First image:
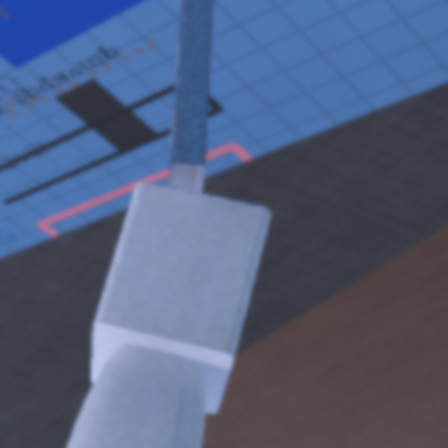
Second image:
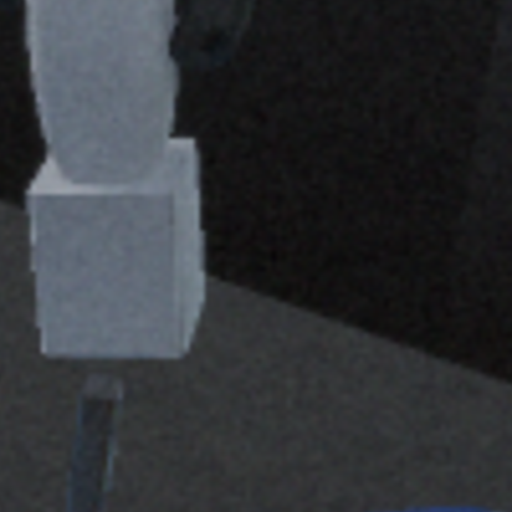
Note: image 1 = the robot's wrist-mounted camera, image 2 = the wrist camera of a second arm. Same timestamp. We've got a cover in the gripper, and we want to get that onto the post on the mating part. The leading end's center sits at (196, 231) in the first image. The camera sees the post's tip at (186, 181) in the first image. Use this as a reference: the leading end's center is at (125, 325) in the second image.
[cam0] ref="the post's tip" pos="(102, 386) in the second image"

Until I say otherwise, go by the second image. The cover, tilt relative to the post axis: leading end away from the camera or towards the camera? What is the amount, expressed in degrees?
Away, 3 degrees
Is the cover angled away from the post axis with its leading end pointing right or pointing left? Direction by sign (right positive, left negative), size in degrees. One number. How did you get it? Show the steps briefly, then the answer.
Leading end at (125, 325)
20 mm back along its center line: (110, 128)
If it were straight, that would be at (152, 126)
The difference has a component of 41.6 px left
At about 10.91 px/mm, that's 41.6 / 10.91 = 3.8 mm
Its back end leans asin(3.8 / 20) = 11° that way, so its leading end points right
Answer: 11
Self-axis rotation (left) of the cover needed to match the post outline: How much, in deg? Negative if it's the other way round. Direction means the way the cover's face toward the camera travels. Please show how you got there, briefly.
Across its leading end, its midline runs from (55, 324) to (196, 326)
Matched to the post, that would run from (55, 325) to (196, 326)
So it's rolled about 1° left
Answer: -1
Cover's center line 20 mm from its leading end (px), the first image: (148, 403)
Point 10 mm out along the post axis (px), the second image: (115, 290)
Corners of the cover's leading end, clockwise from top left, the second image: (70, 294), (206, 295), (184, 360), (40, 357)
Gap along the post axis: 6.5 mm
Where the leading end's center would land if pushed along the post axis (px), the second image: (116, 388)
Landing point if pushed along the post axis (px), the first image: (199, 180)
